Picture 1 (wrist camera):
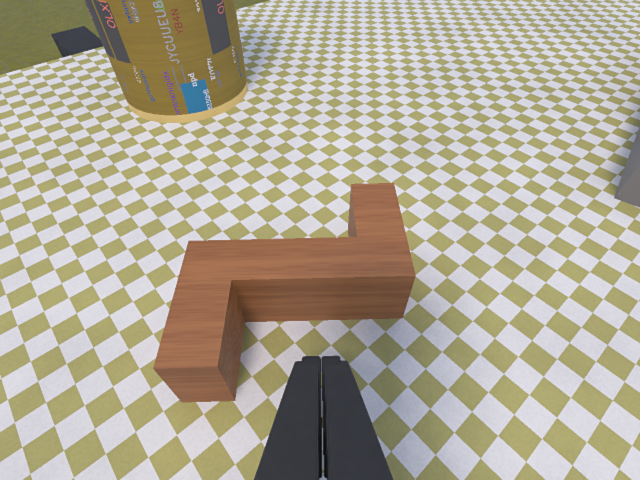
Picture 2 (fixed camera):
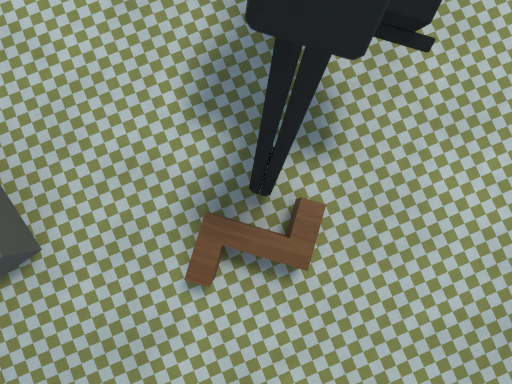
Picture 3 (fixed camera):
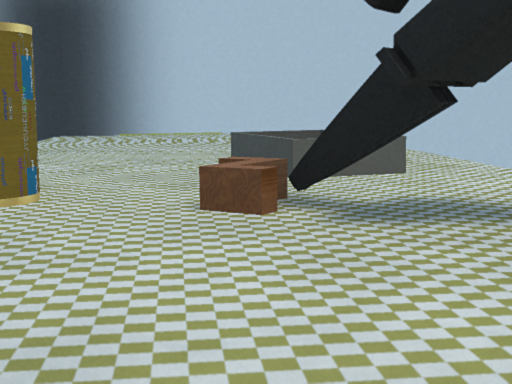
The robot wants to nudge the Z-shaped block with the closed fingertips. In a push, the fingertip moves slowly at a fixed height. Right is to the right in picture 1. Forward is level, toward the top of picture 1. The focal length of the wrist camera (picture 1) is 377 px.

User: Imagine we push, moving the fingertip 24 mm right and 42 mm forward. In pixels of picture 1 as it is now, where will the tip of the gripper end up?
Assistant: [389, 254]

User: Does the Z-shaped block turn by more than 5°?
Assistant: Yes

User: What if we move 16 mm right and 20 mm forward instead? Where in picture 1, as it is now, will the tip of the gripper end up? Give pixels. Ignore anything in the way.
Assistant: [372, 310]

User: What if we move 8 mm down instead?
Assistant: [321, 384]
